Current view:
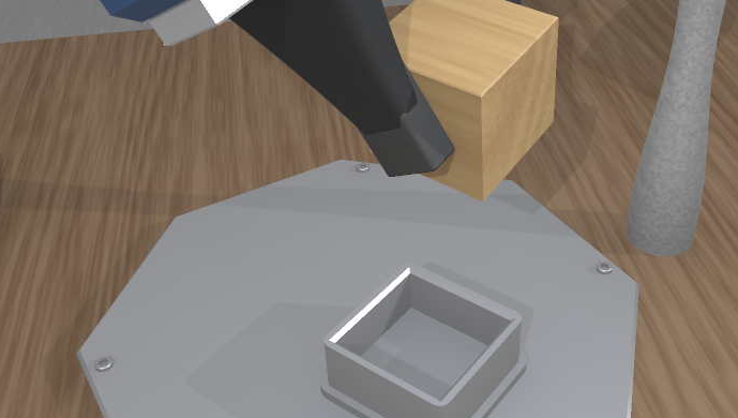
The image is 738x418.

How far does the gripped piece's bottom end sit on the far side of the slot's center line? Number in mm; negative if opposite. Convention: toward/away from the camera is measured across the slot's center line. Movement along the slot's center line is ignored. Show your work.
Bottom at (462, 137), slot at (423, 328)
Gap along the axis ≈ 44.6 mm
Pushed straight in, it lands at (460, 285)
Its miss has a component of 43.1 px further from the camera
Scale that way ≈ 2.81 px/mm
Offset = 43.1 / 2.81 = 15.3 mm
Final answer: 15.3

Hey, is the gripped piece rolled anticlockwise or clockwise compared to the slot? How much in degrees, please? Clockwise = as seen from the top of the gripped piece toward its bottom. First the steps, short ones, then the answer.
Across its bottom, its midline runs from (408, 116) to (519, 161)
Matched to the slot, that would run from (409, 115) to (519, 161)
So it's rolled about 0°
Final answer: 0°

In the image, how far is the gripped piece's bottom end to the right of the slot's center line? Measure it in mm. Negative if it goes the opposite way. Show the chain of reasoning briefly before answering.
Bottom at (462, 137), slot at (423, 328)
Gap along the axis ≈ 44.6 mm
Pushed straight in, it lands at (460, 285)
Its miss has a component of 36.1 px to the right
Scale that way ≈ 4.05 px/mm
Offset = 36.1 / 4.05 = 8.9 mm
Final answer: 8.9

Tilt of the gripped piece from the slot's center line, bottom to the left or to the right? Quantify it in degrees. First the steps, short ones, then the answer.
Bottom at (462, 137)
20 mm back along its center line: (459, 66)
If it were straight, that would be at (463, 58)
The difference has a component of 4.5 px to the left
At about 4.77 px/mm, that's 4.5 / 4.77 = 0.9 mm
Its top leans asin(0.9 / 20) = 3° that way, so its bottom points to the right
Final answer: right, 3°

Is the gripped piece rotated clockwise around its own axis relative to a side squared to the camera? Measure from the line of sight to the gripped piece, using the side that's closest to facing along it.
yes

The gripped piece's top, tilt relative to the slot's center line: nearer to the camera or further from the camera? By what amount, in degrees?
nearer, 9°

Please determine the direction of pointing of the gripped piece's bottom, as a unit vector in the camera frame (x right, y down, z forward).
[0.08, 0.70, 0.71]
